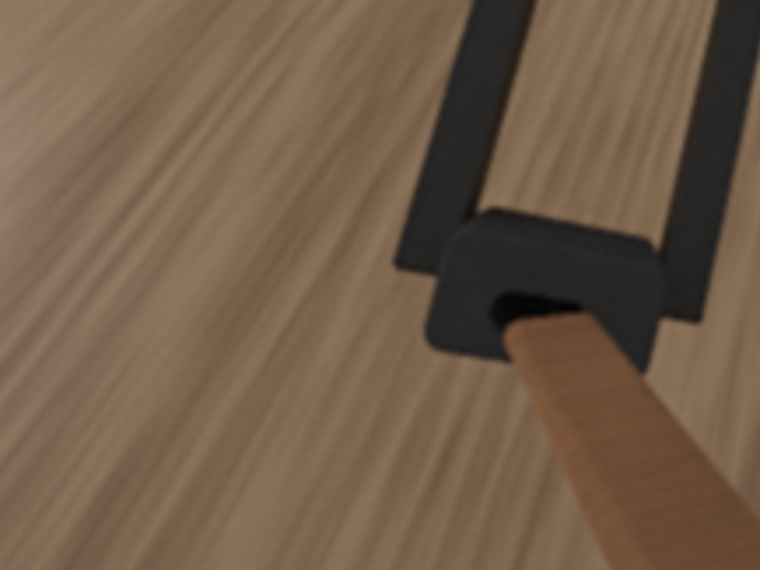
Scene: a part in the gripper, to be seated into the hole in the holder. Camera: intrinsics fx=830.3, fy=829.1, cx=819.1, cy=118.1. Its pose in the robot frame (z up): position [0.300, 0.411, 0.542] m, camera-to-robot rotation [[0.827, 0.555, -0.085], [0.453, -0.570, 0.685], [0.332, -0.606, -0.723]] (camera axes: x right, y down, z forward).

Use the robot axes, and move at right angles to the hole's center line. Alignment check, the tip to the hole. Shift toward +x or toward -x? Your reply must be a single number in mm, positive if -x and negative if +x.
2
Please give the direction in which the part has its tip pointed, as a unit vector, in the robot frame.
[-0.51, 0.43, -0.74]
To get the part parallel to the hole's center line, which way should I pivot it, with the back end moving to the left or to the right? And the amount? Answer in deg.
Left, 14°
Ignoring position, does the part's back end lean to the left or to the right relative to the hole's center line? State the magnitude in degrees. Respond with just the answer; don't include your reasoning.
Right, 14°
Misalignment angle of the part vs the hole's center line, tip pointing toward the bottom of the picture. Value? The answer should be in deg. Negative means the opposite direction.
-4
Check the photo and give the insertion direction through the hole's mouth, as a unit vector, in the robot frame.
[-0.30, 0.55, -0.78]
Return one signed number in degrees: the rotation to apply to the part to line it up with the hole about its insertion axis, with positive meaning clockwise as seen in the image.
14
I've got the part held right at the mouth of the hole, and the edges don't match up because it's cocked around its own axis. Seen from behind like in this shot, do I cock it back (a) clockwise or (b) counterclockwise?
a
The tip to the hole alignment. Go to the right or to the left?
Left
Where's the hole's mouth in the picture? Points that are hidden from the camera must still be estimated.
(540, 317)
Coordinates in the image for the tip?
(551, 333)
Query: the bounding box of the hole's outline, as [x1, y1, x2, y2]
[489, 292, 588, 342]
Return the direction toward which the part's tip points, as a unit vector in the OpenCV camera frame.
[-0.48, -0.08, 0.88]
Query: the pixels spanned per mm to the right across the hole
6.6
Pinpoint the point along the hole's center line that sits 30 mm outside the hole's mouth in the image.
(523, 374)
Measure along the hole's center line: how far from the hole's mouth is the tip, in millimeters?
Unclear when looking along the axis: roughly 4 to 20 mm. A side view would settle it.
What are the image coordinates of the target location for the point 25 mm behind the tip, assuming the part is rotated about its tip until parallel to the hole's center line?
(540, 385)
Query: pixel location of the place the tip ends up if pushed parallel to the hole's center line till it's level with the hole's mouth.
(554, 319)
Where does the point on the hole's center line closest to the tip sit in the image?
(536, 331)
